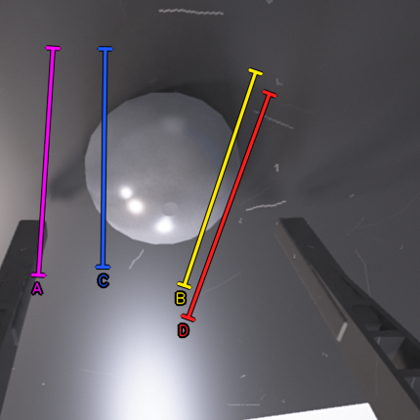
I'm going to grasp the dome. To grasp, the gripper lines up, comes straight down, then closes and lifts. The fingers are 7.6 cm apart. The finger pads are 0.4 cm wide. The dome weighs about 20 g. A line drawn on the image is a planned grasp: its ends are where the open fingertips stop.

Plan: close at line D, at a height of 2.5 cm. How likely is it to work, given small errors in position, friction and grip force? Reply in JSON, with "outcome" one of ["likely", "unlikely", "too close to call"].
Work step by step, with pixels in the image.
Open fingertips: (188, 317) and (269, 93)
Way in: clear.
Between the pads: nothing. They close 0.4 cm short of it.
Answer: {"outcome": "unlikely"}
